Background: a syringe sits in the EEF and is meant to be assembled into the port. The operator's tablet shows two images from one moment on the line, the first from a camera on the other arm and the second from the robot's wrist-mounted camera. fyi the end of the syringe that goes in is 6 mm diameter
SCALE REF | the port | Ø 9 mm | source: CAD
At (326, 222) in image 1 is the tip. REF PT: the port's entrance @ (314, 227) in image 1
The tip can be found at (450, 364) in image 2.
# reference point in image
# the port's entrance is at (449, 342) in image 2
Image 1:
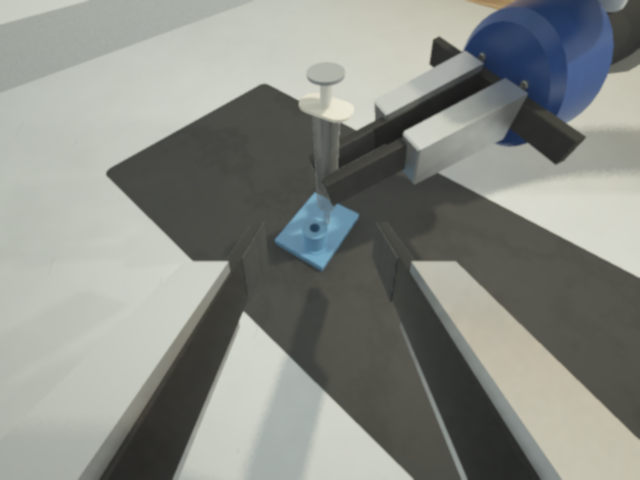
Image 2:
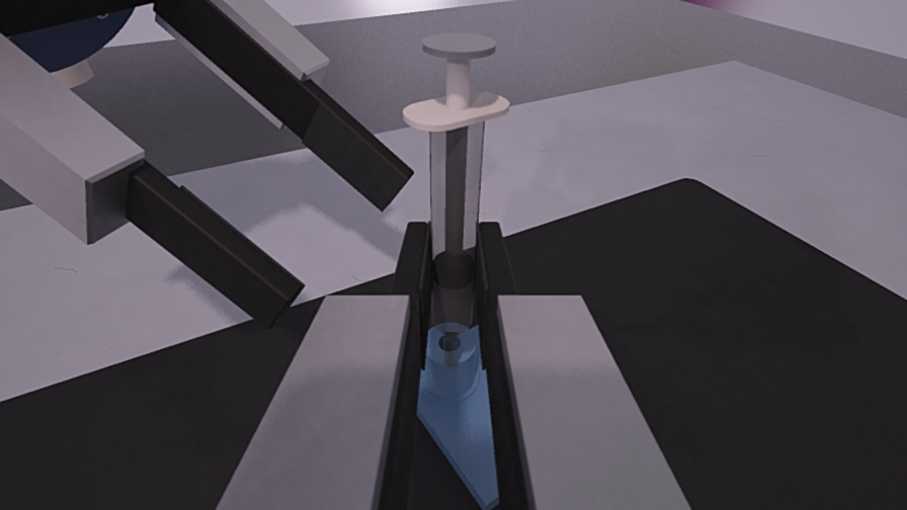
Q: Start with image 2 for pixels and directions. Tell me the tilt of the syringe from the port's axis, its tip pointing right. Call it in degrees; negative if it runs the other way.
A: -1
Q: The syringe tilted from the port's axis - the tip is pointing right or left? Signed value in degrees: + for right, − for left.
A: -1
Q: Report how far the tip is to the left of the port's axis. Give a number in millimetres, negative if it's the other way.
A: -0.4
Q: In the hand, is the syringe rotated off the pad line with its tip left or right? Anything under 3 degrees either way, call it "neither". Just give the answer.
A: neither
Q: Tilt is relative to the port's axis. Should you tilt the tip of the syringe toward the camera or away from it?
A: away
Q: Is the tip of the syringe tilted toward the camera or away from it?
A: toward
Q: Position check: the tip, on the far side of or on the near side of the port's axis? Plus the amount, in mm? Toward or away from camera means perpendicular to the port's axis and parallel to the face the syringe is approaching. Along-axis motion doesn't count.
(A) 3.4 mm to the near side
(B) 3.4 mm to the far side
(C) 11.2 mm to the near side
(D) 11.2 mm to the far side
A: C
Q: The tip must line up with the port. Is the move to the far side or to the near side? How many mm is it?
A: 11.2 mm to the far side
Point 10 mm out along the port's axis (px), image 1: (314, 221)
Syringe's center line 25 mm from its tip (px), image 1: (326, 204)
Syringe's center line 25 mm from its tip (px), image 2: (451, 319)
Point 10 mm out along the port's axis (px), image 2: (449, 326)
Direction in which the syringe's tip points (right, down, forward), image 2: [-0.02, 0.78, 0.62]
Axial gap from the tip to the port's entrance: 0.5 mm
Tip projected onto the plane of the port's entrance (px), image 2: (450, 365)
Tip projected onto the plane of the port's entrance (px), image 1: (326, 223)
